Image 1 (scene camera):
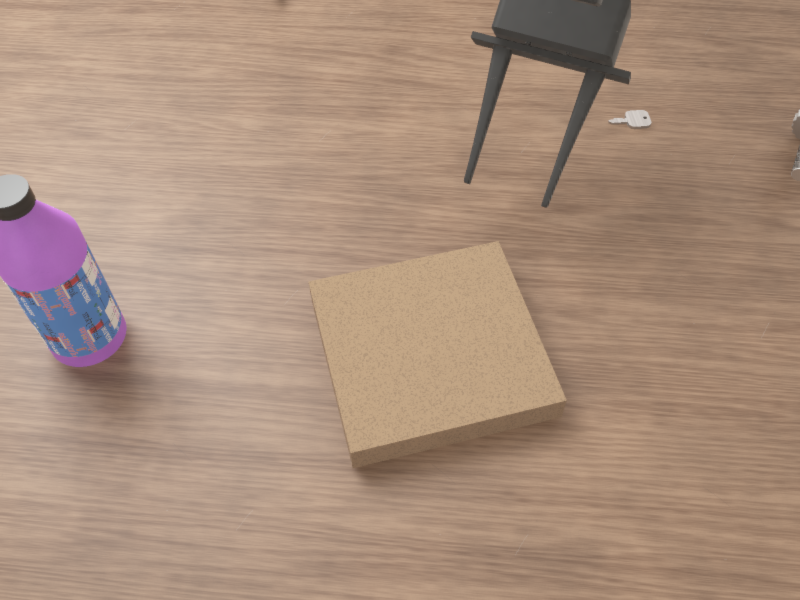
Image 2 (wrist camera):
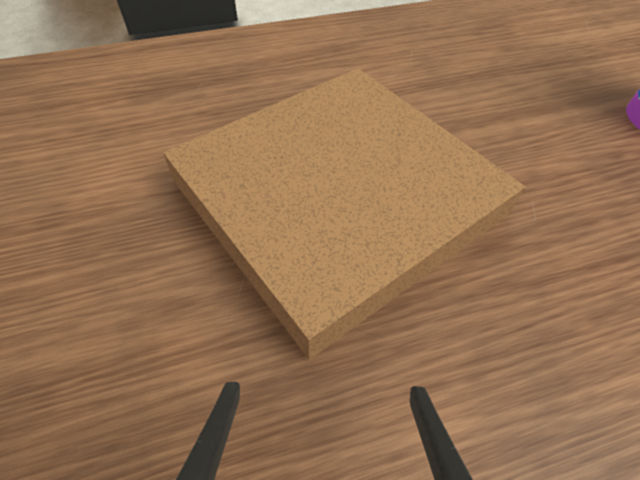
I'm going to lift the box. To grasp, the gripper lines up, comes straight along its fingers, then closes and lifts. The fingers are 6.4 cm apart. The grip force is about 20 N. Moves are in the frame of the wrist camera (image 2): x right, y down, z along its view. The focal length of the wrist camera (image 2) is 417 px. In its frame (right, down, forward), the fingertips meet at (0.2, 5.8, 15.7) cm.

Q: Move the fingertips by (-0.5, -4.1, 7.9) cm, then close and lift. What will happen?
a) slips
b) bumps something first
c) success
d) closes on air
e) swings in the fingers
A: b

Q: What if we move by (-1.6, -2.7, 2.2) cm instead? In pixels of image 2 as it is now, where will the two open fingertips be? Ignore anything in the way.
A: (212, 310) and (362, 314)

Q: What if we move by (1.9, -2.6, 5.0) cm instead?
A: (297, 302) and (426, 306)

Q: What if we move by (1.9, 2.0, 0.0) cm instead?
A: (290, 445) and (460, 449)
